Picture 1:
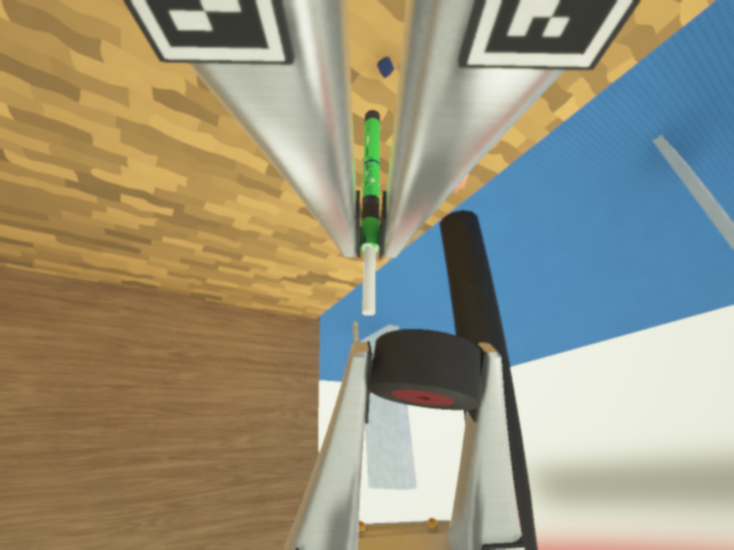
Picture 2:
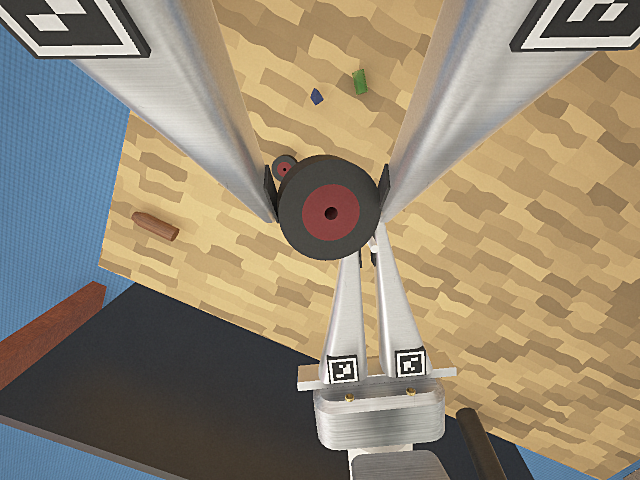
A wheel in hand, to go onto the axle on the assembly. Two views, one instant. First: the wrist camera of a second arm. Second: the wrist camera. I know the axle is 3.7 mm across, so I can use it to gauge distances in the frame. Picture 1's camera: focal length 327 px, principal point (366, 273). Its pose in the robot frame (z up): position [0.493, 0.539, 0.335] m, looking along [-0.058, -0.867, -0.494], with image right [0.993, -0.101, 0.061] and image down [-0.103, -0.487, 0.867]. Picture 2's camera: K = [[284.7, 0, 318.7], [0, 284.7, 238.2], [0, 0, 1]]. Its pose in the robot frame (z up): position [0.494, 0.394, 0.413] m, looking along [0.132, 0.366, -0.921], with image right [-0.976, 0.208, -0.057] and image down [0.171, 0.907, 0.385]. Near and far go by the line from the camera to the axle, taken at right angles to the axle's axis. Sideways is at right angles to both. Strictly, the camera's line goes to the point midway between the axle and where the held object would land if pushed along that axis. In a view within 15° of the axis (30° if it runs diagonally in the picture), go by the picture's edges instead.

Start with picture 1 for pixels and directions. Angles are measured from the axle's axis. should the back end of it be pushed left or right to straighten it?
right
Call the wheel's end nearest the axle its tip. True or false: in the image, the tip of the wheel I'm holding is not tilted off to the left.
True
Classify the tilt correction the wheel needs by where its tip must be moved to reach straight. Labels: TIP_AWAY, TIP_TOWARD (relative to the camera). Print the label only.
TIP_TOWARD
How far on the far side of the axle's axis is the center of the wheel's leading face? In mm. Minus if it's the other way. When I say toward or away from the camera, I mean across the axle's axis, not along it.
27
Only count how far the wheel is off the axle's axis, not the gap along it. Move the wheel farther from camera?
No
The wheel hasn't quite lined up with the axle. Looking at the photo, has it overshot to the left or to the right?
It has overshot to the right.
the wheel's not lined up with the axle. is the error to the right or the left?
to the right
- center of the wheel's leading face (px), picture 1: (426, 347)
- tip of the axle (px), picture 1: (368, 312)
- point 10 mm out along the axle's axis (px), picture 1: (367, 345)
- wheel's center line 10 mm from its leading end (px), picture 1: (424, 376)
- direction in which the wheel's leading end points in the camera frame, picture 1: [0.16, -0.85, 0.50]
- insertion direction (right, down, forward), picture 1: [0.02, -0.87, 0.49]
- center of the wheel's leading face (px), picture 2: (322, 201)
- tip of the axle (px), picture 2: (374, 249)
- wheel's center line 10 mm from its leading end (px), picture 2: (327, 207)
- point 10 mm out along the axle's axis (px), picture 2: (379, 258)
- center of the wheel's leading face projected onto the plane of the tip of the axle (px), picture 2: (322, 199)
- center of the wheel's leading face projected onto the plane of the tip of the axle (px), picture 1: (425, 340)
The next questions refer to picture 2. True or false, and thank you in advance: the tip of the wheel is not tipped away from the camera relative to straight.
True
